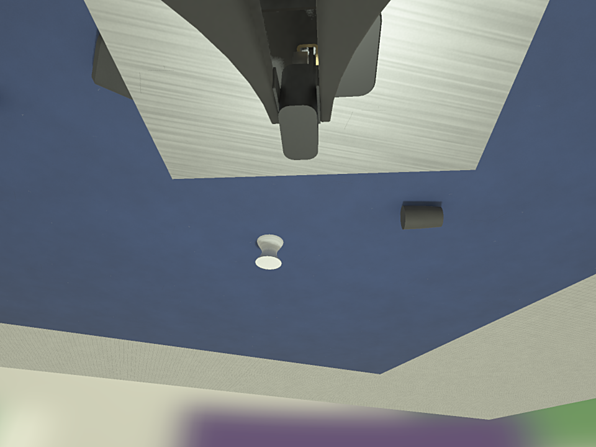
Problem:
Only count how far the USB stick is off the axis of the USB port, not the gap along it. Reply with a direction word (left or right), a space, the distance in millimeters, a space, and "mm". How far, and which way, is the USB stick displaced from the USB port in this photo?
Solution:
left 2.2 mm
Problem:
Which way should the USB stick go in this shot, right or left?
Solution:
It should go right.
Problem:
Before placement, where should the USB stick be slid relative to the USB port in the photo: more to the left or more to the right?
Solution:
It should be slid more to the right.
